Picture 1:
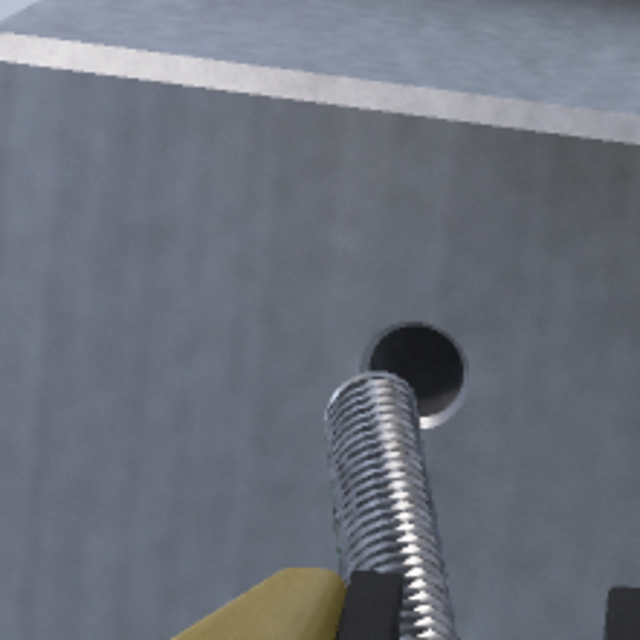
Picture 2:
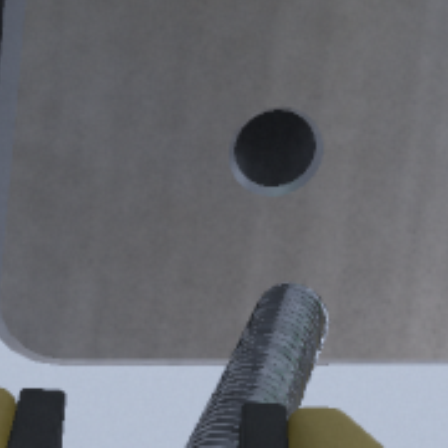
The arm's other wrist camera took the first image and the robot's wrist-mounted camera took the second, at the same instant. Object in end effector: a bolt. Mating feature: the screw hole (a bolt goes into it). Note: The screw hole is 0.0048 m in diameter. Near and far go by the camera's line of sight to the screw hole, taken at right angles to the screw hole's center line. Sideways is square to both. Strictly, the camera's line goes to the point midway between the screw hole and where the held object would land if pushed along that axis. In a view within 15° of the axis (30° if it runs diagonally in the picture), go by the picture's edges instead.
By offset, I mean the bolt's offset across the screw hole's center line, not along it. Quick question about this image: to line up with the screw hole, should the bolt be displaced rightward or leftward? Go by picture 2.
It should be displaced rightward.

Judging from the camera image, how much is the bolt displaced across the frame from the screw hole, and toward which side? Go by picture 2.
1.7 mm toward the left

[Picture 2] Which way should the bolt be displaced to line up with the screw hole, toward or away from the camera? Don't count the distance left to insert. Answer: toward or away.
toward

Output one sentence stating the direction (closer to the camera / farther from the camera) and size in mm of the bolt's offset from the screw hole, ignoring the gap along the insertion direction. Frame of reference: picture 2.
The bolt is 3.2 mm farther from the camera.

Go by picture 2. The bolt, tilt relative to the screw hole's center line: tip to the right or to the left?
Right

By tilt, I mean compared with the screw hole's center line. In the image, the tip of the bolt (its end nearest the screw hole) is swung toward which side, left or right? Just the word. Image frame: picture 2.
right

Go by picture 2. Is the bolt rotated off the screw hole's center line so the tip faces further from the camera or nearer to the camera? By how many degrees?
Further, 15 degrees

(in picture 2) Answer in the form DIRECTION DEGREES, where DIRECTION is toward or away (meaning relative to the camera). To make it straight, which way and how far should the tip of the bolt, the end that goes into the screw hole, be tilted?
toward 15
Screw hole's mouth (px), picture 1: (414, 375)
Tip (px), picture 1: (370, 409)
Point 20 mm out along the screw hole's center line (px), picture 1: (294, 596)
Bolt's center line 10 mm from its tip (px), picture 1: (391, 562)
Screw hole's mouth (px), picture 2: (276, 151)
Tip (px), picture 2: (291, 318)
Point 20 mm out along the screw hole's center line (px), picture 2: (338, 351)
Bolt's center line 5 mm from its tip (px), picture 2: (273, 360)
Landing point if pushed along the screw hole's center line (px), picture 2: (262, 209)
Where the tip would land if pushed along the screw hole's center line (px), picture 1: (429, 306)
